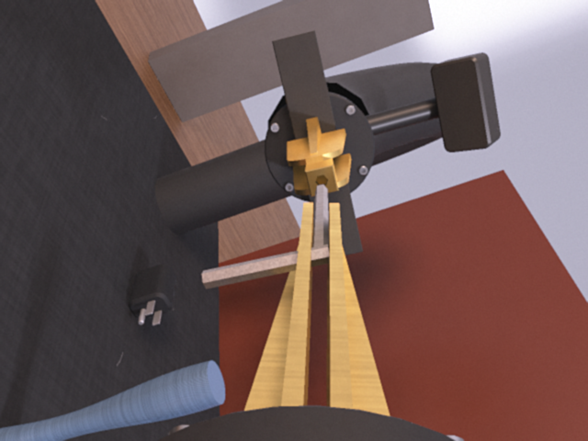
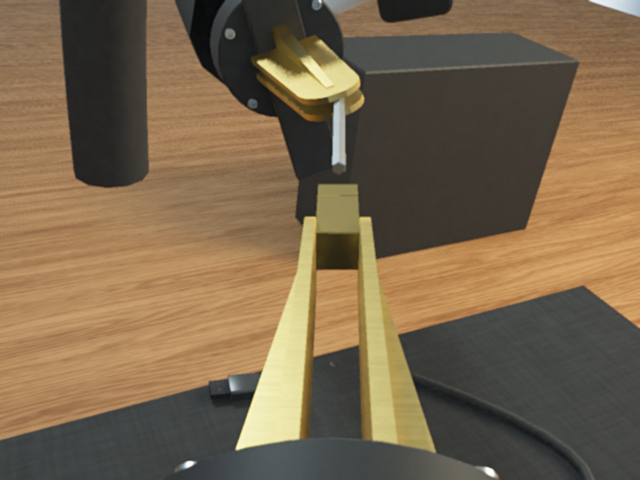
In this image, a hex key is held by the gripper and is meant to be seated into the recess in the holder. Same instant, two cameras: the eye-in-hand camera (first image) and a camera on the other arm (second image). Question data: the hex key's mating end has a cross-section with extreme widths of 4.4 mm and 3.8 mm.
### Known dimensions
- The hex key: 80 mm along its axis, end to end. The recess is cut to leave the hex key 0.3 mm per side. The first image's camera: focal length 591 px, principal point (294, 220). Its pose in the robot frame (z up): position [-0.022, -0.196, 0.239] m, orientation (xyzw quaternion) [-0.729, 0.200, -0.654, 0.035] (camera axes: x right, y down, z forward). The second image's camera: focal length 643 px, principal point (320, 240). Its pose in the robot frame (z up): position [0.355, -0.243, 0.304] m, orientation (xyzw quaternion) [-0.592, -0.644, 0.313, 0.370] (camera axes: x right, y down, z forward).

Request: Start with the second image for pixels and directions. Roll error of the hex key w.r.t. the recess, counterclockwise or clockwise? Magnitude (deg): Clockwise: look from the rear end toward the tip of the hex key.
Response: 0°

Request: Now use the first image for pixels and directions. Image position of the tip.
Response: (321, 190)

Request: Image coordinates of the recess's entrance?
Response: (321, 181)

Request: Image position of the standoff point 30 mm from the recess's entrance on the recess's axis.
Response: (321, 196)

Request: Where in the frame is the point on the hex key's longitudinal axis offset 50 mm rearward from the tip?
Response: (320, 225)

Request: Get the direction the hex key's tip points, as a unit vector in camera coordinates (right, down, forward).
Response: [0.05, -0.24, 0.97]

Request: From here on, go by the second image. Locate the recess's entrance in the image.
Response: (337, 201)

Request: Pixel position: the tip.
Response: (338, 168)

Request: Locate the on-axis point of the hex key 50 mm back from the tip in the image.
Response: (339, 105)

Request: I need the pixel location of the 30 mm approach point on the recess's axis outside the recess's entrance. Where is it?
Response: (338, 153)

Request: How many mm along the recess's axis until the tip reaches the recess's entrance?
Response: 19.7 mm

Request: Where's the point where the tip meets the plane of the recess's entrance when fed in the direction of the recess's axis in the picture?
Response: (338, 201)

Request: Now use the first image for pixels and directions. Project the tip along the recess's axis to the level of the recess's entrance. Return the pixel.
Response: (321, 180)
